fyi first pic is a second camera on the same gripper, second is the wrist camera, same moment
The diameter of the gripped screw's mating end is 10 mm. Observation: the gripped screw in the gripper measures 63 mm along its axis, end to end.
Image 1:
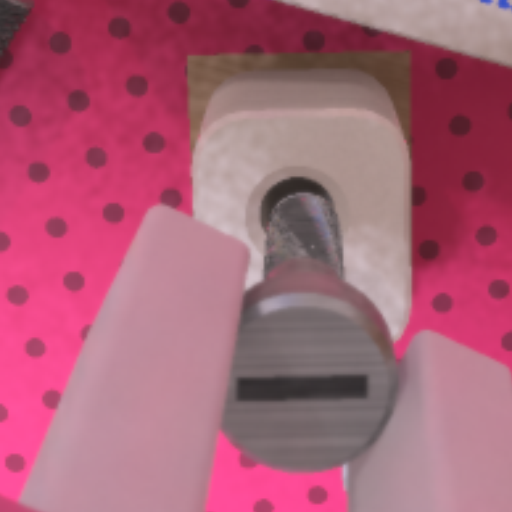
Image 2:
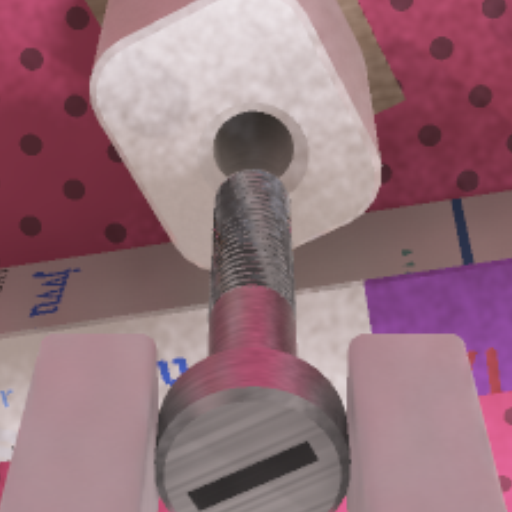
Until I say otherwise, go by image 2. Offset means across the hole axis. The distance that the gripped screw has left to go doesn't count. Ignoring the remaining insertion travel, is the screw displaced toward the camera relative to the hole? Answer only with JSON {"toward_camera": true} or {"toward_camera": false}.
{"toward_camera": false}
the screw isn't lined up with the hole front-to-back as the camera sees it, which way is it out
back, away from the camera
